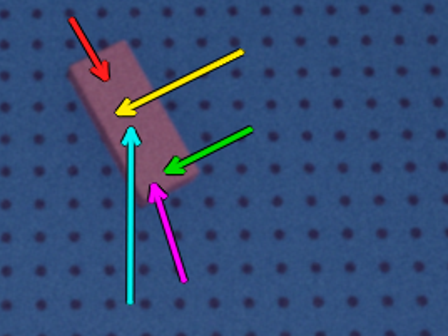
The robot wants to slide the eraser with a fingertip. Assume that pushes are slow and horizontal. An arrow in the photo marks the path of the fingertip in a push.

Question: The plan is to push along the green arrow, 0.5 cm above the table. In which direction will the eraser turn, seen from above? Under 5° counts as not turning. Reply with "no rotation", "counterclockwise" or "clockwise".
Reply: clockwise
